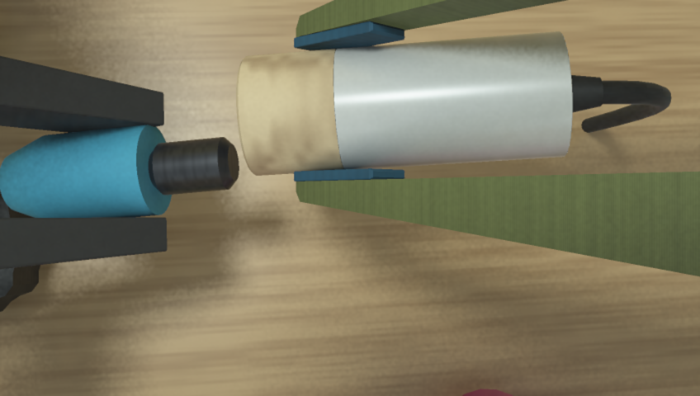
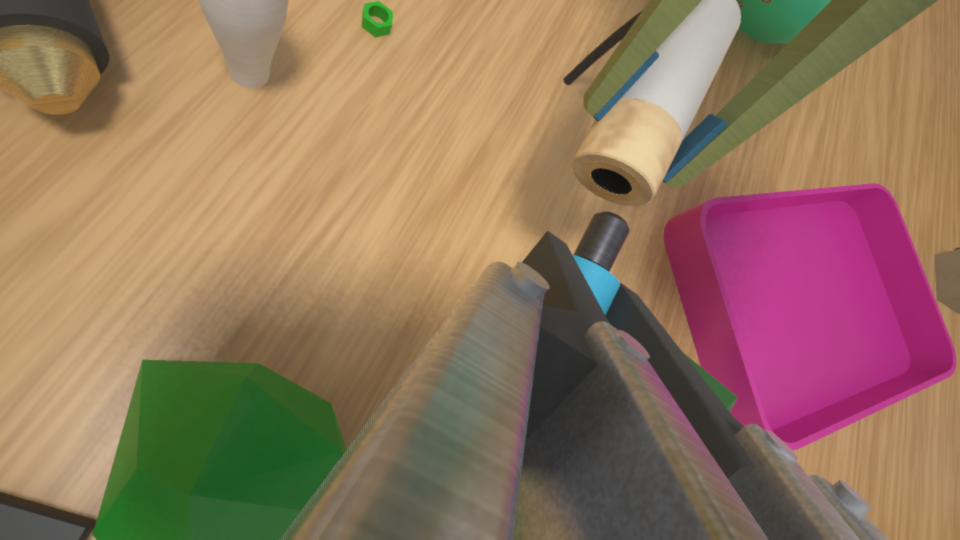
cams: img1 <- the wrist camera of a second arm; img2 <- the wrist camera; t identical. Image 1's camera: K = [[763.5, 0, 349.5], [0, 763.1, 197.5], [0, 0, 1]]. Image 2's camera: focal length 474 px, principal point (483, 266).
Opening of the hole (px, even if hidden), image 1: (251, 116)
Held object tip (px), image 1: (233, 162)
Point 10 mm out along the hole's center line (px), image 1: (191, 120)
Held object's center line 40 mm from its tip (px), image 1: (16, 182)
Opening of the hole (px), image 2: (611, 181)
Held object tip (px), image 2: (613, 218)
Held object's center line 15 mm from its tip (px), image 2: (585, 274)
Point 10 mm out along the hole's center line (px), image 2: (591, 218)
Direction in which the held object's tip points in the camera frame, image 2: [0.48, -0.86, 0.17]
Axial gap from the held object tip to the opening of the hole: 4.5 mm
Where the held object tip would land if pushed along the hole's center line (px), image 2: (621, 202)
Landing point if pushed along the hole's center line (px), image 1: (259, 160)

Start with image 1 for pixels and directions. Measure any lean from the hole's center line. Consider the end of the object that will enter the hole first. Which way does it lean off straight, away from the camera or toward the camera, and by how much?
Toward the camera, 2°

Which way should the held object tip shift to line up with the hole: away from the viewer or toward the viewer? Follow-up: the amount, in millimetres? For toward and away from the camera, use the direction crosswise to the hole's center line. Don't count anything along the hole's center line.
Toward, 3.8 mm

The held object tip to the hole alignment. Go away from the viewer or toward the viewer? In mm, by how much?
Toward, 3.8 mm

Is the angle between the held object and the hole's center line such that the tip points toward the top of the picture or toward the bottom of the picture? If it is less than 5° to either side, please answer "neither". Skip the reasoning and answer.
neither
